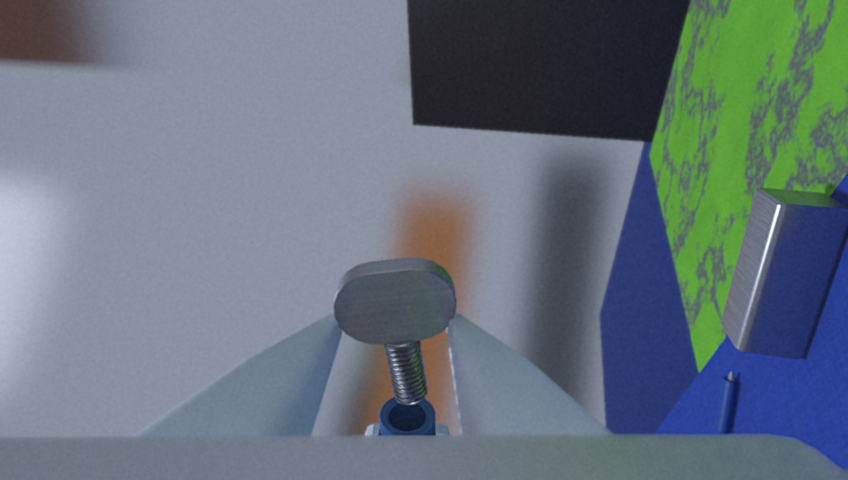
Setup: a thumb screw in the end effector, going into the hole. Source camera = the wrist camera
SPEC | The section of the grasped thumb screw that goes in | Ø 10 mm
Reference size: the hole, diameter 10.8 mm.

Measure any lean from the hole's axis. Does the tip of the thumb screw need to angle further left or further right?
Further left

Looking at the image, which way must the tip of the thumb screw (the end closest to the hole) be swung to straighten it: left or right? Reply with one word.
left

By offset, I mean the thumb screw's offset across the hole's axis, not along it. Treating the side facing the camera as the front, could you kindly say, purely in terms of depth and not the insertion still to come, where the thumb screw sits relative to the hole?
Behind it

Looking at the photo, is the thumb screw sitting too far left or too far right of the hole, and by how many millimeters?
Too far right, 1.2 mm

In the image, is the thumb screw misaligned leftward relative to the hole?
No

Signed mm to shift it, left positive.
1.2 mm

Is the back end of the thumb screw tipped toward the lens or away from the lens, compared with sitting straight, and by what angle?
Away from the lens, 2°

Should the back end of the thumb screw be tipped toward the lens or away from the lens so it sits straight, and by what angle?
Toward the lens, 2°

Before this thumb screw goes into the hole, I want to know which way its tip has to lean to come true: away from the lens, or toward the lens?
Away from the lens
